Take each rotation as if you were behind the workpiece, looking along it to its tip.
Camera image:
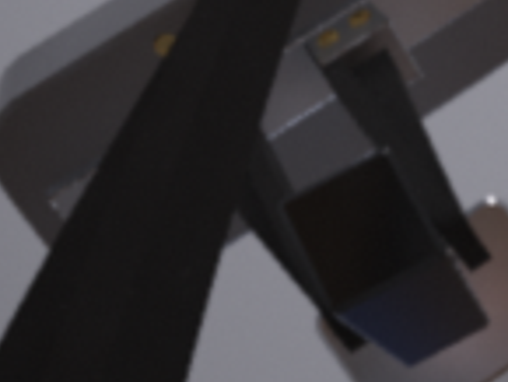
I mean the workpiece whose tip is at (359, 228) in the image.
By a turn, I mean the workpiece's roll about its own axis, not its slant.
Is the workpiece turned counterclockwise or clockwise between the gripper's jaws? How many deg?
counterclockwise, 6 deg

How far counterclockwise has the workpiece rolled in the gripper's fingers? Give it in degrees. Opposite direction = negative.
6
